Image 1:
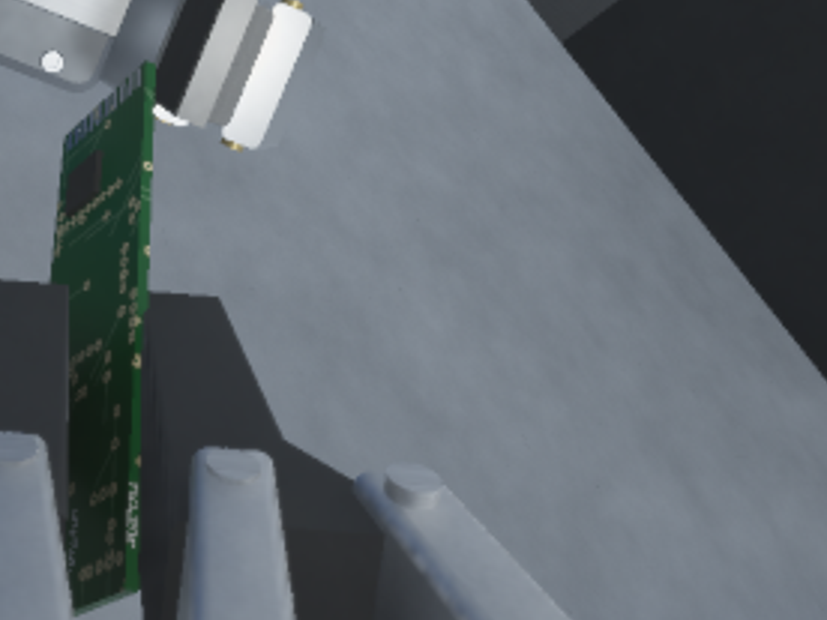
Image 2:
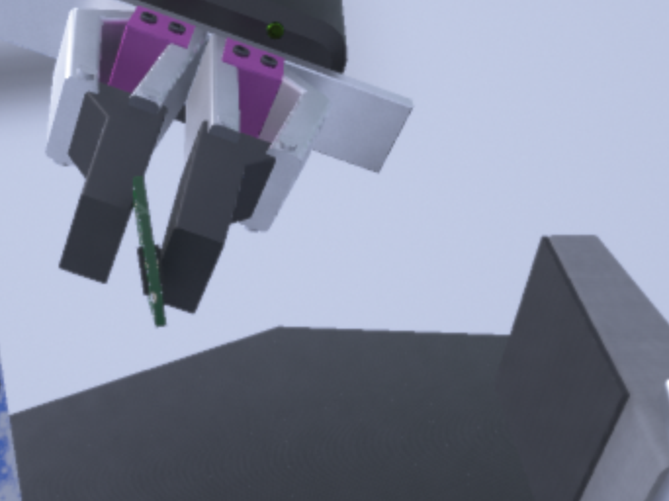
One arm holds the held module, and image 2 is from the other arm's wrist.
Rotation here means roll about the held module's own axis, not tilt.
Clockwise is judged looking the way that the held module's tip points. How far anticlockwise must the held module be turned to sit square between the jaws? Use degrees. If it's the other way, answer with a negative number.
27.9

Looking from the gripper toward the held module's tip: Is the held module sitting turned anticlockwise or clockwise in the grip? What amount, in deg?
clockwise, 27.9°

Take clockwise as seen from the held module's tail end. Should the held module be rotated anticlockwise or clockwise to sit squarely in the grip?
anticlockwise

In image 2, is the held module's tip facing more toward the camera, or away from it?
toward
